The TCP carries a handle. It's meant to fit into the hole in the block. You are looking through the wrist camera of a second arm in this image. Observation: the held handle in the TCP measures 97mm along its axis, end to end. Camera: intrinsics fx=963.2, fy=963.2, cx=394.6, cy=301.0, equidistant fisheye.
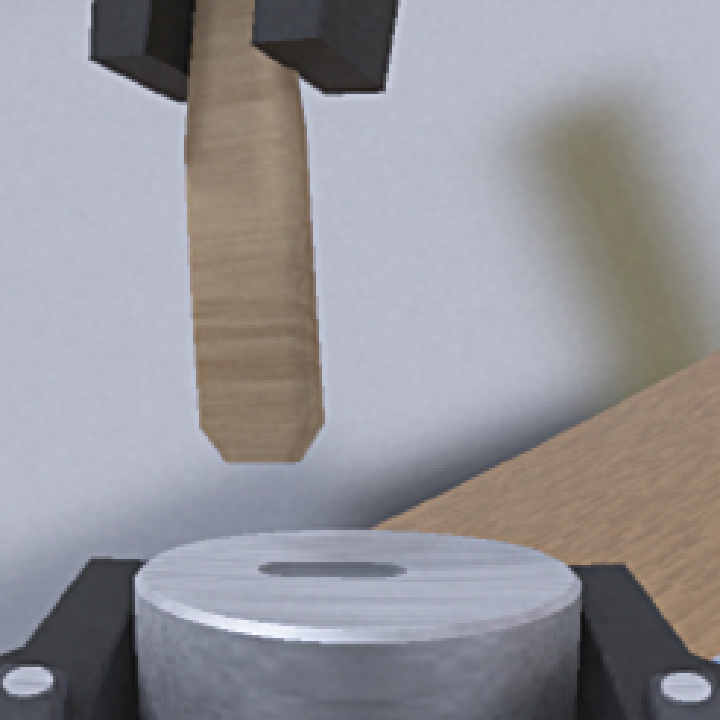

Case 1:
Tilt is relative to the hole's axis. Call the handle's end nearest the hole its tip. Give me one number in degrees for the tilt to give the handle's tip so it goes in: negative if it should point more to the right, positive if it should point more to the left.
+4°
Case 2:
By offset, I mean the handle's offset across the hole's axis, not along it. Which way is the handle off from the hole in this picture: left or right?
left
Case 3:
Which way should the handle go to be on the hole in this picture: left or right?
right
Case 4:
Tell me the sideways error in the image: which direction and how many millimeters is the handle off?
Left, 7.5 mm
